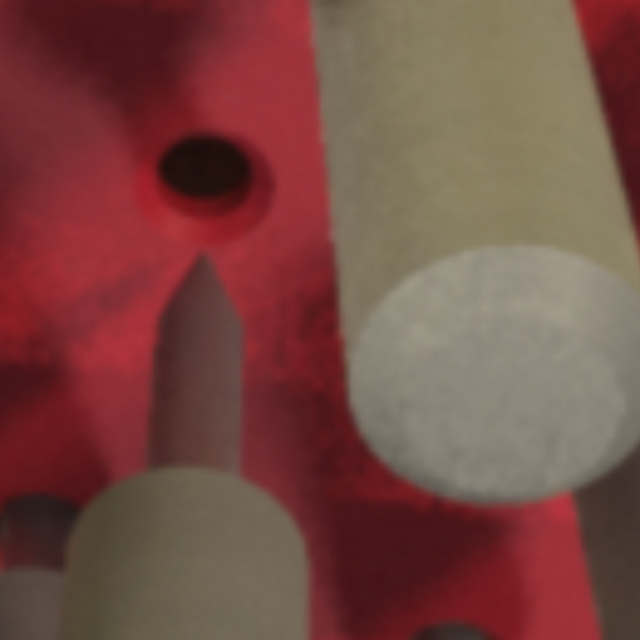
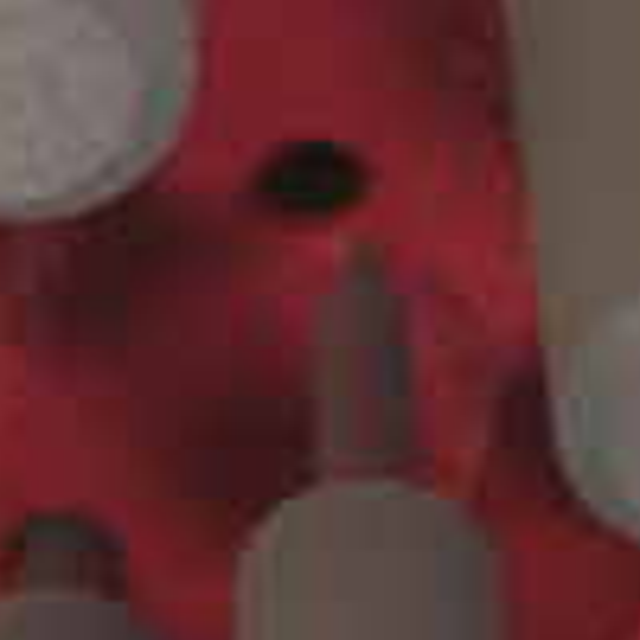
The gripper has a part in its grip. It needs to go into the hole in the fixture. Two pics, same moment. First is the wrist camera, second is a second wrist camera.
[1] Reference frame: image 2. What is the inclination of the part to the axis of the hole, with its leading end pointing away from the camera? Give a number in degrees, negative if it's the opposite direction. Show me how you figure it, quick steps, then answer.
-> Leading end at x=363, y=240
30 mm back along its center line: x=369, y=600
If it were straight, that would be at x=374, y=577
The difference has a component of 23.4 px further from the camera
At about 17.08 px/mm, that's 23.4 / 17.08 = 1.4 mm
Its tail end leans asin(1.4 / 30) = 3° that way, so its leading end points nearer to the camera
So: -3

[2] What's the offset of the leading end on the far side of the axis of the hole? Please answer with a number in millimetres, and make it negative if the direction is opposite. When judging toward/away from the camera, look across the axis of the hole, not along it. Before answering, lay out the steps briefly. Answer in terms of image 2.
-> Image 2: leading end at x=363, y=240, hole at x=313, y=199
Image 1: leading end at x=203, y=257, hole at x=204, y=187
Let g be the gap along the axis, d the offset away from image 2's camera, and s the offset to the right in image 2
s ≈ 2.7 mm
In image 2 it looks 2.3 mm out along the axis: 0.52 g + 0.86 d - 0.01 s = 2.3
In image 1 it looks -0.2 mm across the axis (right is positive): -0.99 d + 0.14 s = -0.2
Solving: g = 3.5 mm, d = 0.6 mm
So: 0.6

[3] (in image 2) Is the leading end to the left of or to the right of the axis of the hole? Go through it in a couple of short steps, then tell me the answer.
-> Leading end at x=363, y=240, hole at x=313, y=199
Gap along the axis ≈ 3.5 mm
Pushed straight in, it lands at x=362, y=207
Its miss has a component of 48.4 px to the right
Scale that way ≈ 17.74 px/mm
Offset = 48.4 / 17.74 = 2.7 mm
So: right

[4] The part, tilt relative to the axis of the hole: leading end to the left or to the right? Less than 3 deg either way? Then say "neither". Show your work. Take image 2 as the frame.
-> Leading end at x=363, y=240
30 mm back along its center line: x=369, y=600
If it were straight, that would be at x=374, y=577
The difference has a component of 6.0 px to the left
At about 21.21 px/mm, that's 6.0 / 21.21 = 0.3 mm
Its tail end leans asin(0.3 / 30) = 1° that way, so its leading end points to the right
So: neither
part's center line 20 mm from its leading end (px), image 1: x=192, y=460
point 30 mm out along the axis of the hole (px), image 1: x=214, y=495
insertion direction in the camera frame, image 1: [0.00, -0.46, 0.89]
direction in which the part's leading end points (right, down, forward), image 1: [0.05, -0.46, 0.89]
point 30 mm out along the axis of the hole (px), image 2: x=316, y=523
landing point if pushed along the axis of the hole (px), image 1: x=202, y=226
